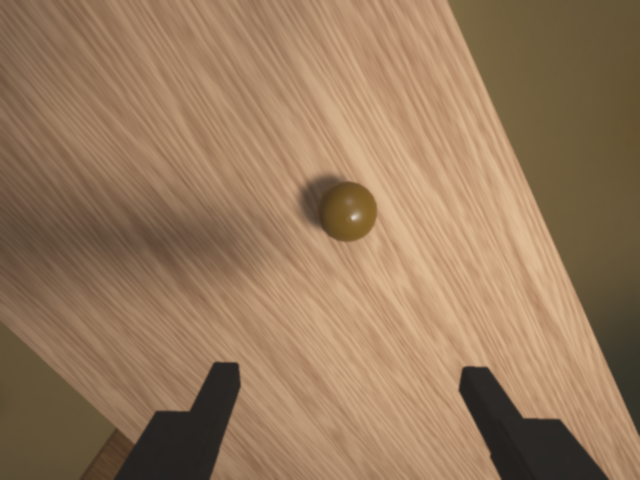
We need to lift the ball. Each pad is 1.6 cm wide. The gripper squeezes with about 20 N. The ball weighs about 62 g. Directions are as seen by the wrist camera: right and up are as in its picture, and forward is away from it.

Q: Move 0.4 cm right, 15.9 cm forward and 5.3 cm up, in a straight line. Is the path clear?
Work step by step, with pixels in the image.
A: Path of the gripper's tip: (349, 374) to (337, 253)
Height above the table: 20.0 cm to 3.3 cm
Nothing is in the way.
Answer: Yes

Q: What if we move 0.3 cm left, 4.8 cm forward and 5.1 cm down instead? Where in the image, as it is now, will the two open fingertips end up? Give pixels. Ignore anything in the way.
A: (255, 420) and (420, 423)

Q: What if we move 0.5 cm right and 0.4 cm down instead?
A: (250, 379) and (467, 383)

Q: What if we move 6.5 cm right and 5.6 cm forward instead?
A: (358, 337) and (519, 340)
